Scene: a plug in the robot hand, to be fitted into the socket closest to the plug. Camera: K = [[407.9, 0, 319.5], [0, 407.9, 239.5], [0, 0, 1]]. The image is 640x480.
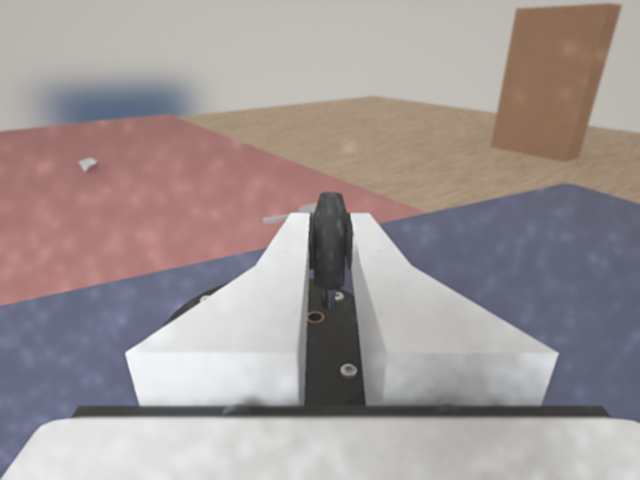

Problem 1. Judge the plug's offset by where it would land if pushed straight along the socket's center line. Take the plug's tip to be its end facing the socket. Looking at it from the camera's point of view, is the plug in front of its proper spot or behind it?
front
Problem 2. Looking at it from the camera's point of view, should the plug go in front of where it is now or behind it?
behind
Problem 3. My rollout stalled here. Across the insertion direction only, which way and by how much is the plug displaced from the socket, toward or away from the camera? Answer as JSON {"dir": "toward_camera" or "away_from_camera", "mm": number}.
{"dir": "toward_camera", "mm": 7.1}
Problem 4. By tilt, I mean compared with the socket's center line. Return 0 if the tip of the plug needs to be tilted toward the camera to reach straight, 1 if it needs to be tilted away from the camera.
1
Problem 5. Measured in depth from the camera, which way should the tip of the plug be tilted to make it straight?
Away from the camera
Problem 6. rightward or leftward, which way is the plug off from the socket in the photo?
rightward
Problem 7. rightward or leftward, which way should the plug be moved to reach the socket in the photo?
leftward
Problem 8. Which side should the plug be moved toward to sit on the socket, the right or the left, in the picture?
left
